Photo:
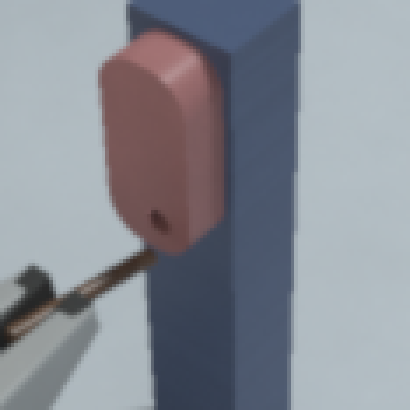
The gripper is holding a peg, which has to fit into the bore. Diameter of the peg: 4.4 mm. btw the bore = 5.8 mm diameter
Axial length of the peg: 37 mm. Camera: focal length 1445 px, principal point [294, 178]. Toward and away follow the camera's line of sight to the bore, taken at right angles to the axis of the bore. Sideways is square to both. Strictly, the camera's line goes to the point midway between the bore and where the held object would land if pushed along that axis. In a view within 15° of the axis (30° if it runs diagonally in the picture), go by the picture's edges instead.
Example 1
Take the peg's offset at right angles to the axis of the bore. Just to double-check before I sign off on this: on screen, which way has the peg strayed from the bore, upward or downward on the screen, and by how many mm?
Downward, 4.5 mm
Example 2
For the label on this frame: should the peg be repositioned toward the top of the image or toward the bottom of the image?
Top
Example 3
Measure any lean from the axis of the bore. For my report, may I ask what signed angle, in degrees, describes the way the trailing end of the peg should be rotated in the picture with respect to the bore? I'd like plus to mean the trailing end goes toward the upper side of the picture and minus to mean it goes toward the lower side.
-9°
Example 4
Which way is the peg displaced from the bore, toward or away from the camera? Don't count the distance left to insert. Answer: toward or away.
away
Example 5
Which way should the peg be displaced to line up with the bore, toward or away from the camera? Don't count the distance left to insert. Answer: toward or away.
toward
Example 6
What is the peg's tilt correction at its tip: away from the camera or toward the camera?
The tip needs 5° away from the camera.
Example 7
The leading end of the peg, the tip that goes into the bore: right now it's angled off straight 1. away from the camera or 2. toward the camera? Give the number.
2
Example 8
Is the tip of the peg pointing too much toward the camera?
Yes
